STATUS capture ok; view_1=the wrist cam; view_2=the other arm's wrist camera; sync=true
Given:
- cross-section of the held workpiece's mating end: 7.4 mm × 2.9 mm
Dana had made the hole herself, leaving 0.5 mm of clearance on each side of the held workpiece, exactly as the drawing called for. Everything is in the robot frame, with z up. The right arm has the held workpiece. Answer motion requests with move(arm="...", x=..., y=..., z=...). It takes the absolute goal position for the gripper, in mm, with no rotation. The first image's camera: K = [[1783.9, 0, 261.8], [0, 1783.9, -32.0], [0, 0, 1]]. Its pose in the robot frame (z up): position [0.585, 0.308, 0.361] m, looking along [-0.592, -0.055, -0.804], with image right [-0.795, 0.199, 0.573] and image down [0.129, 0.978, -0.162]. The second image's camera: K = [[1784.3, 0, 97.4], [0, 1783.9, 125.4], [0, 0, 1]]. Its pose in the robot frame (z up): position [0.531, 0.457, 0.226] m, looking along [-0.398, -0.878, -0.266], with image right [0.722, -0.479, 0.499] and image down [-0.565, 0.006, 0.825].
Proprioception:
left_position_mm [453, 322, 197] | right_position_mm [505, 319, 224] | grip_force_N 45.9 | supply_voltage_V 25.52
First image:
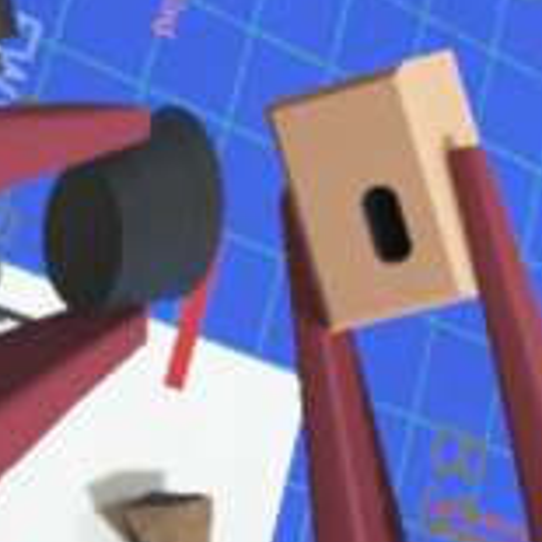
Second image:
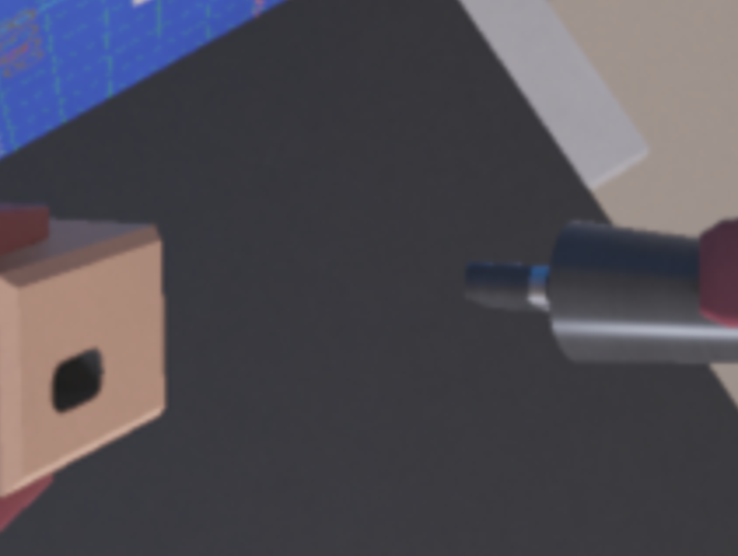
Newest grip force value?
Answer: 45.9 N
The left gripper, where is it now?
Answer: [453, 322, 197]
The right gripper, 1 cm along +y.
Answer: move(arm="right", x=505, y=329, z=224)
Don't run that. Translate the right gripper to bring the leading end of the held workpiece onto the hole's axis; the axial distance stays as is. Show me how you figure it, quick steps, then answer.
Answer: Now at [505, 319, 224]
Move by [-5, 9, 7]
x: 505 - 5 = 500
y: 319 + 9 = 328
z: 224 + 7 = 231
Answer: move(arm="right", x=500, y=328, z=231)
